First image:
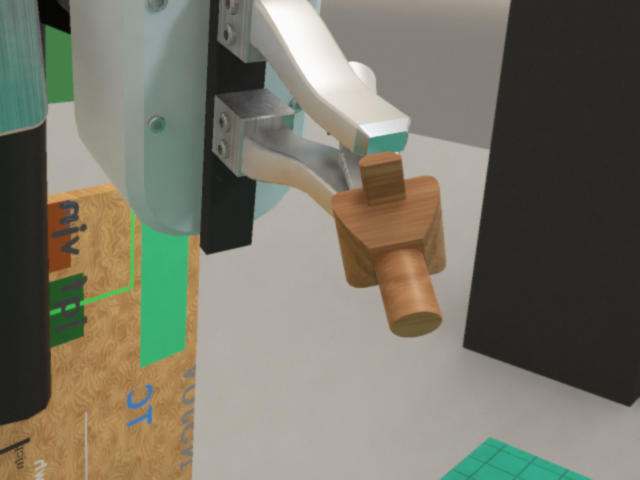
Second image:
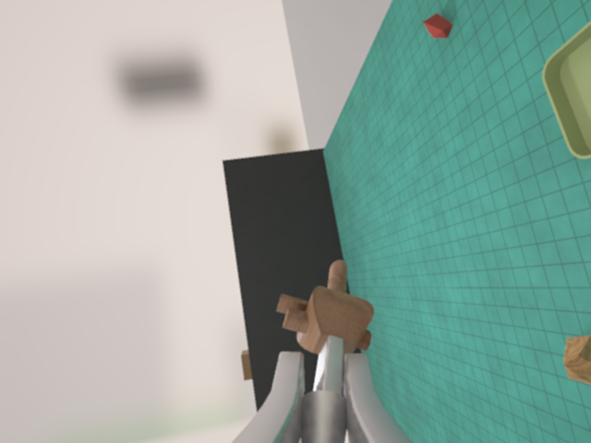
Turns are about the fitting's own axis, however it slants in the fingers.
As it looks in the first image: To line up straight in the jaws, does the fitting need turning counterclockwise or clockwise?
clockwise

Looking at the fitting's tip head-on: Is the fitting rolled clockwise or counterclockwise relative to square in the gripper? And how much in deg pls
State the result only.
counterclockwise, 16°
